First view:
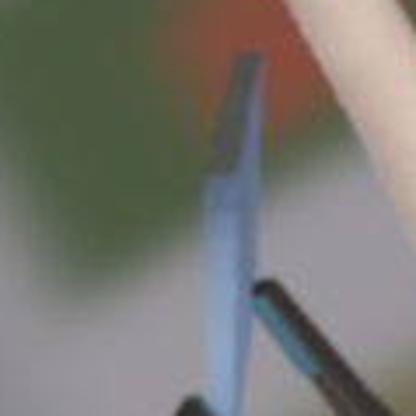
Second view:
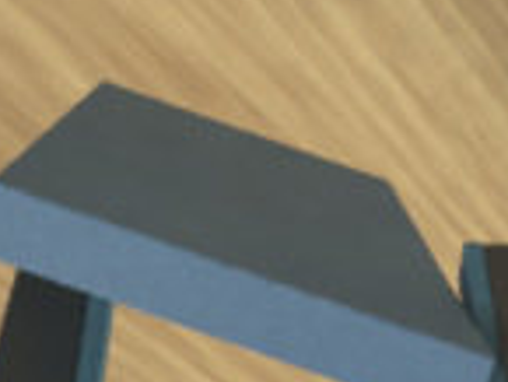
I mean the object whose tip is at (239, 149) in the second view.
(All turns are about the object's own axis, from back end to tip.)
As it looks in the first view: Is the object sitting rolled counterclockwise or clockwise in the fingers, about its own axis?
counterclockwise

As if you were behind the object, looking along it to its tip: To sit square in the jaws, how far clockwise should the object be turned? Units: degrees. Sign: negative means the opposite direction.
-17

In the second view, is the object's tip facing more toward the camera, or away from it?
away
